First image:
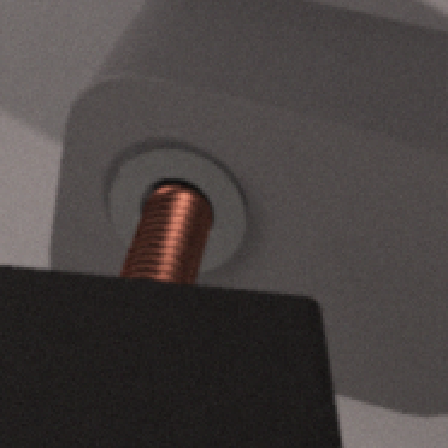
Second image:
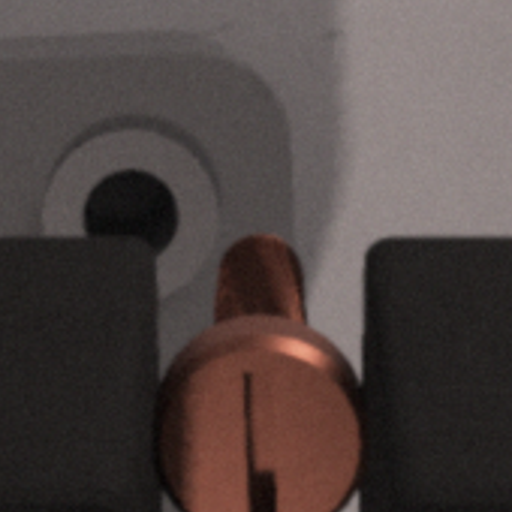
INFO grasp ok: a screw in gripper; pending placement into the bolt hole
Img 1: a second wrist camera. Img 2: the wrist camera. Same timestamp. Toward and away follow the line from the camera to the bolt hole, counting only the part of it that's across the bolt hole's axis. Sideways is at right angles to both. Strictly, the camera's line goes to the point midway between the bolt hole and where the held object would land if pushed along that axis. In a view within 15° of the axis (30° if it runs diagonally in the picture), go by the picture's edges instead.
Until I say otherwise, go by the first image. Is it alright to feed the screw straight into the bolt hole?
Not yet. Tilt the screw's back end 5.3° left and 5.6° closer to the camera, pivoting on its tip. Shift the screw 0.8 cm farther from the camera. Then slide it straight in.
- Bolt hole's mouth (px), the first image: (176, 212)
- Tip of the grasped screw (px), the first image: (178, 213)
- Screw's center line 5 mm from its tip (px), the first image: (166, 250)
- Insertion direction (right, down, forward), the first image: [0.27, -0.35, 0.90]
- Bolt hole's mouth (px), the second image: (130, 217)
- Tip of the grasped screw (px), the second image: (260, 273)
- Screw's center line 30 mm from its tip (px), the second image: (260, 414)
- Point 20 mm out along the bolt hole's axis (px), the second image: (146, 264)
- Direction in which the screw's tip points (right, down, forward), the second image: [0.00, -0.16, 0.99]
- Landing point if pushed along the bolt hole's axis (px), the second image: (240, 241)
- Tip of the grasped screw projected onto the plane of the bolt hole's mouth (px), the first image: (214, 143)
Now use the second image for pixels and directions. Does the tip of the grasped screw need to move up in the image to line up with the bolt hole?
Yes
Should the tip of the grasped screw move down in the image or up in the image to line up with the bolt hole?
Up
